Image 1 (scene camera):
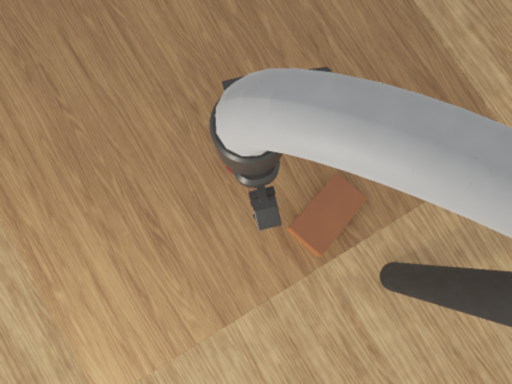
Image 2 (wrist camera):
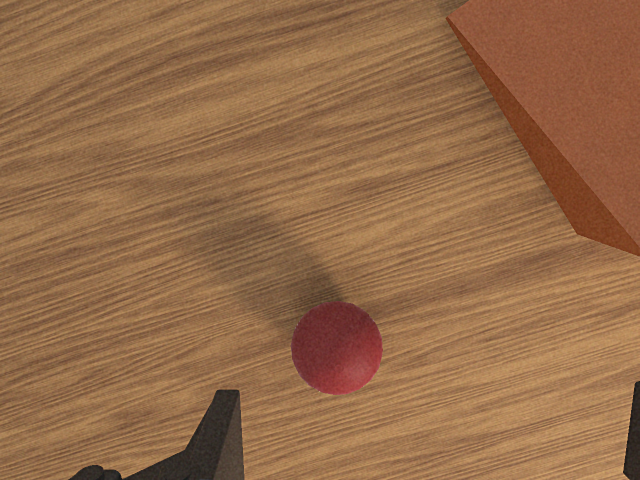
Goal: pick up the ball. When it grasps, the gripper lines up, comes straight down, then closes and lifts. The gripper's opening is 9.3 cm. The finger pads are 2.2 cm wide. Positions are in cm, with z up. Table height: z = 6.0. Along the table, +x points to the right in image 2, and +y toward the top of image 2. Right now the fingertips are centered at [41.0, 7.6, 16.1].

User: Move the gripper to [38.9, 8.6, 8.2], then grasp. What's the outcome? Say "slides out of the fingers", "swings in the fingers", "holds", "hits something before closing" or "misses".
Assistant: slides out of the fingers

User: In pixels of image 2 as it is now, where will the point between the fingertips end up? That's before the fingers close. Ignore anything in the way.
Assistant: [335, 290]

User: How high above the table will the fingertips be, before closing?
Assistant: 2.2 cm

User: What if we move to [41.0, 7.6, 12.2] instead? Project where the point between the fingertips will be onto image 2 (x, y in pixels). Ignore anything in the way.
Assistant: [405, 359]
